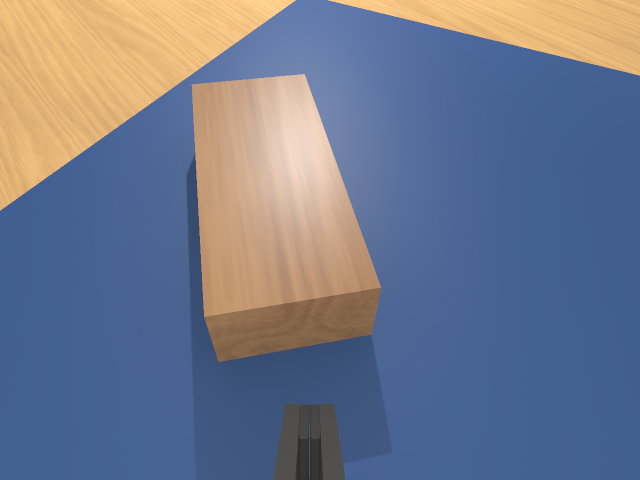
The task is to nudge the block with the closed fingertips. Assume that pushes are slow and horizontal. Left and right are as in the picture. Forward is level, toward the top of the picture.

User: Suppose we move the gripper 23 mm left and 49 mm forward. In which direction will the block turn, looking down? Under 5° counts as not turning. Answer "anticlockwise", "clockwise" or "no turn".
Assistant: clockwise

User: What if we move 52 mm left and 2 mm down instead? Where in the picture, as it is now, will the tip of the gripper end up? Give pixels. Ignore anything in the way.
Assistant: (115, 434)
